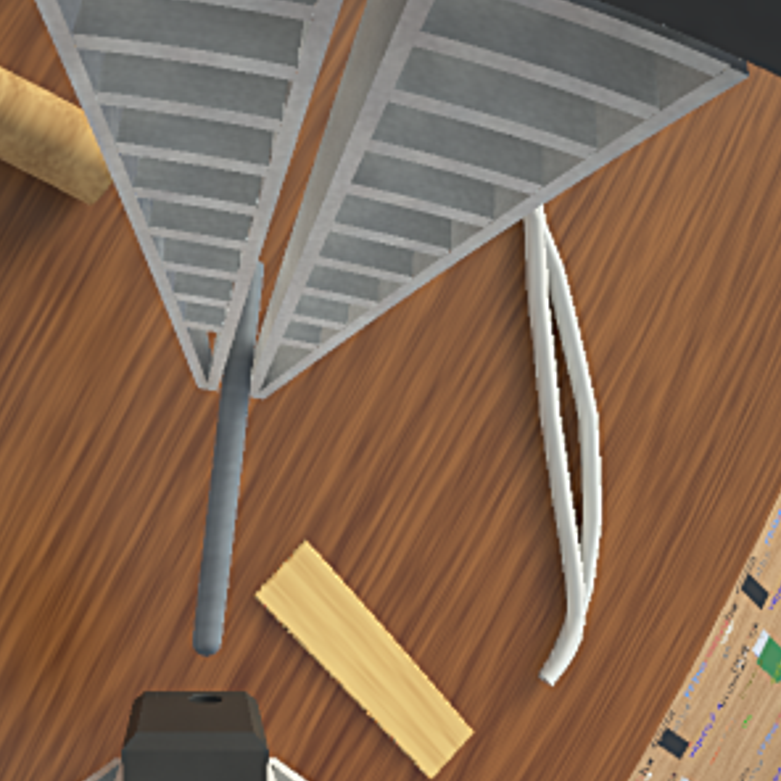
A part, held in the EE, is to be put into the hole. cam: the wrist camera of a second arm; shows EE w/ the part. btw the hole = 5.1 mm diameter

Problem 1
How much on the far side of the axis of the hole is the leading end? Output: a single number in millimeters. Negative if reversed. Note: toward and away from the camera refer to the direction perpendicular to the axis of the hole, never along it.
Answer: -3.4
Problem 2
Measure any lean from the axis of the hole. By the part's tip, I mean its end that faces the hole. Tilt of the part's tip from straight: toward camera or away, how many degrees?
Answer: Toward, 7°
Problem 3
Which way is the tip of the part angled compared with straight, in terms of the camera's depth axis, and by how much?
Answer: Toward the camera, 7°
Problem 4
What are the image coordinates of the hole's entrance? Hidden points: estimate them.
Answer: (205,698)
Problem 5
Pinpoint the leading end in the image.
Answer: (205,656)
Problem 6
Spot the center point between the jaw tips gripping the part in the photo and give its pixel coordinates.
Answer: (233,380)
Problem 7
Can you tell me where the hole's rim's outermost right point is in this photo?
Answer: (222,699)
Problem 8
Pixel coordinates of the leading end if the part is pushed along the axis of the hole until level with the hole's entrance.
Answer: (204,704)
